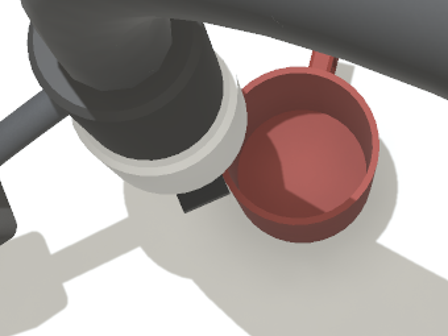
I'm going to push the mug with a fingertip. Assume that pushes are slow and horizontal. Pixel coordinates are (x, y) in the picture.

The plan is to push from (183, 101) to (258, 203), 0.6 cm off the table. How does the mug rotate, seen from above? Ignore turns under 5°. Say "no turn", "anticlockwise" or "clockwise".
anticlockwise
